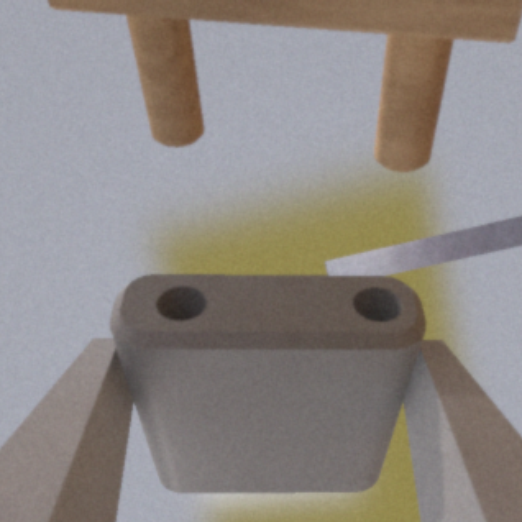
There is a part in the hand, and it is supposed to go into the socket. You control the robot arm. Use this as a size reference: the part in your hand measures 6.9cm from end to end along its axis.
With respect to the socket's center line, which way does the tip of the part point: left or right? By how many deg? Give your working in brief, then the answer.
Tip at (286, 147)
10 mm back along its center line: (285, 62)
If it were straight, that would be at (288, 62)
The difference has a component of 3.7 px left
At about 8.78 px/mm, that's 3.7 / 8.78 = 0.4 mm
Its rear end leans asin(0.4 / 10) = 2° that way, so its tip points right
Answer: right, 2 degrees
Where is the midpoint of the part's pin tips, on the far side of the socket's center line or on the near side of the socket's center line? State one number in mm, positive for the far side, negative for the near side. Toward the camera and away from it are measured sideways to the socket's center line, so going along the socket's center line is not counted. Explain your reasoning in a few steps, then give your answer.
Tip at (286, 147), socket at (280, 303)
Gap along the axis ≈ 20.3 mm
Pushed straight in, it lands at (283, 271)
Its miss has a component of 31.7 px to the far side
Scale that way ≈ 4.38 px/mm
Offset = 31.7 / 4.38 = 7.2 mm
Answer: 7.2
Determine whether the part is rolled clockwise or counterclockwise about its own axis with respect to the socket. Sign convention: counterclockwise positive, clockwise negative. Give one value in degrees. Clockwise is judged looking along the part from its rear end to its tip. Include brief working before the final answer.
Across its tip, its midline runs from (155, 133) to (428, 162)
Matched to the socket, that would run from (146, 151) to (426, 144)
So it's rolled about 14° clockwise
Answer: -14
